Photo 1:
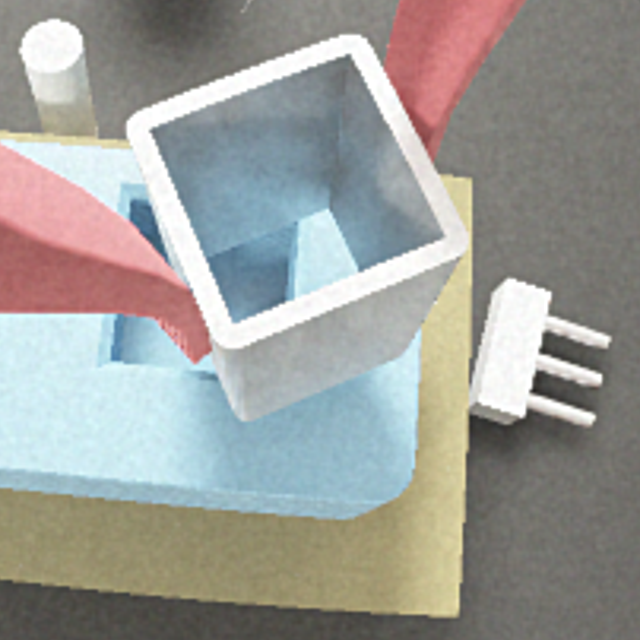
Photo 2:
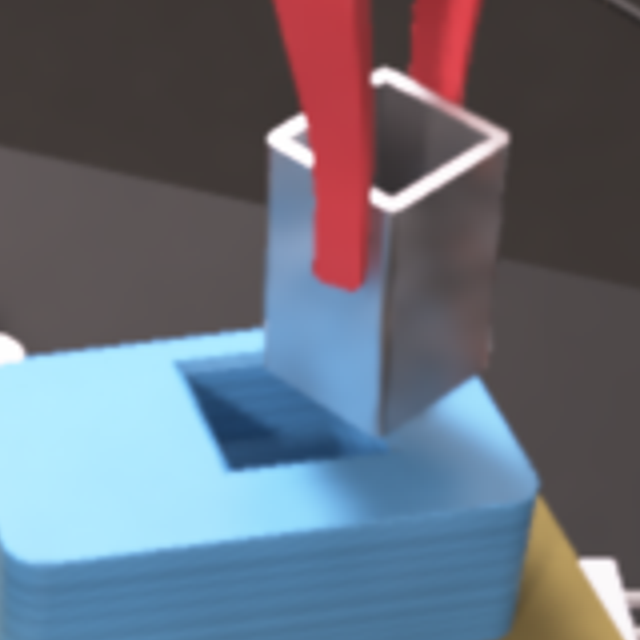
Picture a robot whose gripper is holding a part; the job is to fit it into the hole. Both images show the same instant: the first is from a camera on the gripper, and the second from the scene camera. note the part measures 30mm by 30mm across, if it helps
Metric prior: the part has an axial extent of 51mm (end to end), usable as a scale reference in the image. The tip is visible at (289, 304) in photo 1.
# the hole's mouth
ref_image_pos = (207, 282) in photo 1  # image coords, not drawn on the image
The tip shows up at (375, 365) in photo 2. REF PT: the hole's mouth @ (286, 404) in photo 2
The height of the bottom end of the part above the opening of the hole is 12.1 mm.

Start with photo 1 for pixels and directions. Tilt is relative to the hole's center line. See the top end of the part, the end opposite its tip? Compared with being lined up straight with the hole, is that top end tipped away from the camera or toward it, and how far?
Toward the camera, 2.6 degrees.

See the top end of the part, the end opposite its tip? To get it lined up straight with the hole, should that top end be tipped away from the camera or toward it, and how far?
Away from the camera, 2.6 degrees.

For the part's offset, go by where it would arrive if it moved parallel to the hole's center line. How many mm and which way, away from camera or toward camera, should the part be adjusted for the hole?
5.2 mm away from the camera.

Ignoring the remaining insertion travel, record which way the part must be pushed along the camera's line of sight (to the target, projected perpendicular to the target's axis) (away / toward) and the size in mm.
Away, 5.2 mm

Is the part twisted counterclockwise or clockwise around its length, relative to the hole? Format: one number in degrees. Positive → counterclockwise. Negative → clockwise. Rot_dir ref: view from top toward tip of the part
27.8

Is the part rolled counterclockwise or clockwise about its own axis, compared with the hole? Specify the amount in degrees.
27.8° counterclockwise

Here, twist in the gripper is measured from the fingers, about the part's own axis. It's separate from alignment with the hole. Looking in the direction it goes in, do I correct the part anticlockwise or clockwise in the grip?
anticlockwise

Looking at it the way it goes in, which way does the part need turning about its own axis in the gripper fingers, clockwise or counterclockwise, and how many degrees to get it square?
17.8° counterclockwise
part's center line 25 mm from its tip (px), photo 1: (291, 255)
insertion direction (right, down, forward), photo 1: [-0.09, 0.22, 0.97]
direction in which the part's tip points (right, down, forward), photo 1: [0.00, 0.19, 0.98]
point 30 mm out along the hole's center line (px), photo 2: (302, 273)
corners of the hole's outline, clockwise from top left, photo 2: (184, 366), (339, 347), (393, 444), (232, 465)
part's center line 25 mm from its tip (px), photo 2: (381, 257)
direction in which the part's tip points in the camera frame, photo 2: [0.08, 0.73, 0.68]
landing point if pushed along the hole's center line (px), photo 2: (367, 416)
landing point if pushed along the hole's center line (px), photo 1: (282, 325)

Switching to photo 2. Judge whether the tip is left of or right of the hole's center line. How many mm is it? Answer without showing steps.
15.1 mm right

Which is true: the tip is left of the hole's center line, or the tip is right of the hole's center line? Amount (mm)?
15.1 mm right
